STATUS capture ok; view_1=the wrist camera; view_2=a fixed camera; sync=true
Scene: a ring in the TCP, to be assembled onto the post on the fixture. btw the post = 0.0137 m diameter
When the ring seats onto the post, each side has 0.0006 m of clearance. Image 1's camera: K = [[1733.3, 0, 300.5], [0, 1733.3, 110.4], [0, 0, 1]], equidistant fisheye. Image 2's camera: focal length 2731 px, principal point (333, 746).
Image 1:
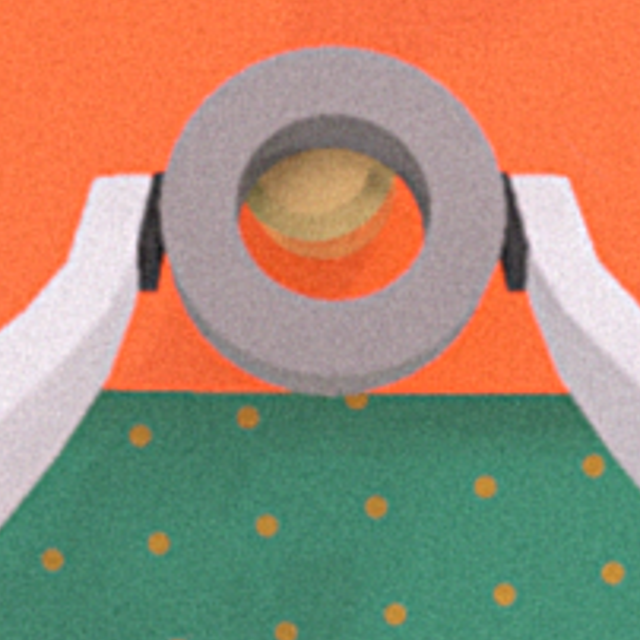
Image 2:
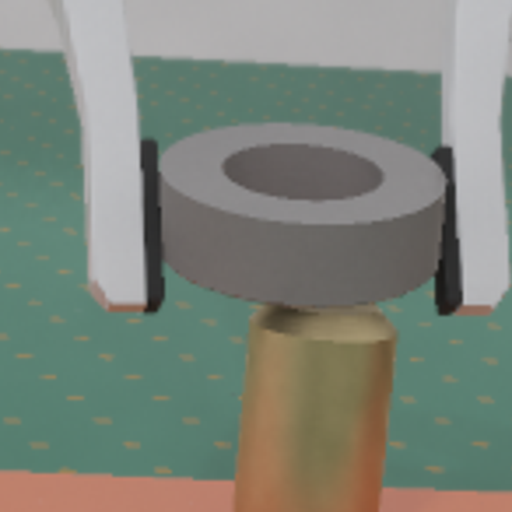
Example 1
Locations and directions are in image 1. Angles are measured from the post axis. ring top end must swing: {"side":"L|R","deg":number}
{"side":"L","deg":3.9}
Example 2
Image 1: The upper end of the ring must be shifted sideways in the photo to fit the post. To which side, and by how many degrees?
Left, 3.9°
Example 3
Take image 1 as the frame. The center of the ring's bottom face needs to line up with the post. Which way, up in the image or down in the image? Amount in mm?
6.9 mm up
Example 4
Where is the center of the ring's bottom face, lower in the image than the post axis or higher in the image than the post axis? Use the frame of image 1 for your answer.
Lower
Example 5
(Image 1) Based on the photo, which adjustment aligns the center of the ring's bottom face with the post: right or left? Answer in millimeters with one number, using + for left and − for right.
1.5
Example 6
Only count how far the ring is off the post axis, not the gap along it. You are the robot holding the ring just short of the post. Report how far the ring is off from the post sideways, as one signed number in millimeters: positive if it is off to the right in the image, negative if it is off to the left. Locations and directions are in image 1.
+1.5 mm
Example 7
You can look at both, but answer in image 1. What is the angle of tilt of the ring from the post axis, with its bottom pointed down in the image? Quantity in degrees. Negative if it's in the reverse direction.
10.9
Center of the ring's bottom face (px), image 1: (330, 235)
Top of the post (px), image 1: (312, 156)
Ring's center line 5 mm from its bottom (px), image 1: (332, 217)
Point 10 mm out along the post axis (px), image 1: (306, 137)
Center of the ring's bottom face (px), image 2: (297, 253)
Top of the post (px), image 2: (326, 303)
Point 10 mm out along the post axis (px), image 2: (336, 193)
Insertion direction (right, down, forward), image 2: [-0.10, 0.93, 0.34]
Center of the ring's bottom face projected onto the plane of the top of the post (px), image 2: (294, 287)
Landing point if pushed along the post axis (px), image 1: (331, 239)
